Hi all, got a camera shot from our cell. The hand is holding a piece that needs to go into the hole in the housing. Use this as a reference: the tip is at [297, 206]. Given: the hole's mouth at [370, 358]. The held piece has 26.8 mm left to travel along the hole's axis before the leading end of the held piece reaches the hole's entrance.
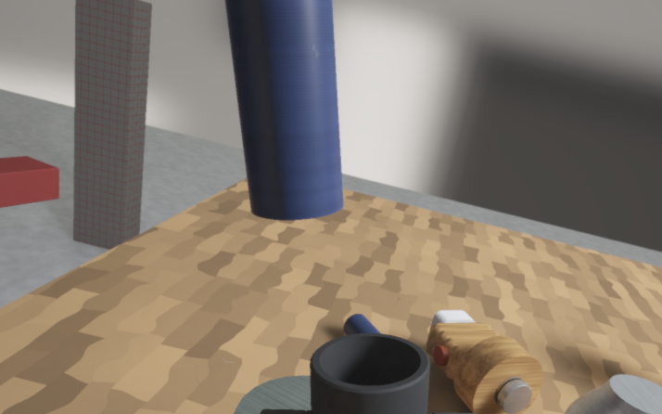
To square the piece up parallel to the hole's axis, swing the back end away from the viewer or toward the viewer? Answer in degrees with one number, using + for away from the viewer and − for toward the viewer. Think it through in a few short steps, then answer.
If it were straight, the piece would be seen about 76° from end-on
It's seen about 75° from end-on
Its back end leans 76 - 75 = 1° toward the viewer, so its tip points away from the viewer
Answer: 1
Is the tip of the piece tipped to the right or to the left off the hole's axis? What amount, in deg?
Right, 3 degrees
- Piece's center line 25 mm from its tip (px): [281, 25]
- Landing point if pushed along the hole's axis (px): [302, 362]
